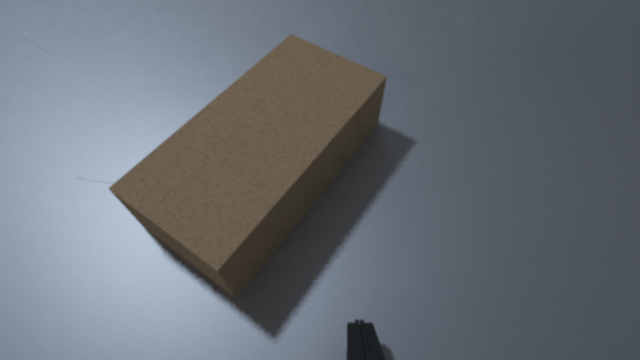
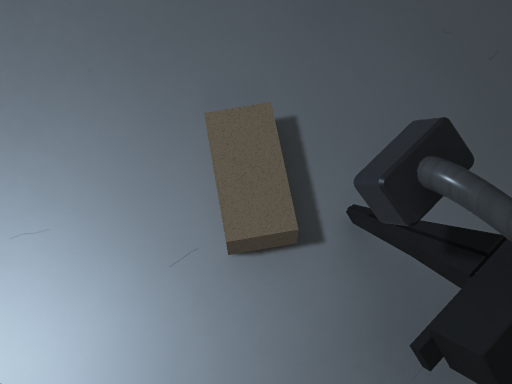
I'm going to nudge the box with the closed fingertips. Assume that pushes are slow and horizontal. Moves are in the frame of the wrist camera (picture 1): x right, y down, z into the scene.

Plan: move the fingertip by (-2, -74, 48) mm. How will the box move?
It slides, and turns counterclockwise by about 20° (seen from above).
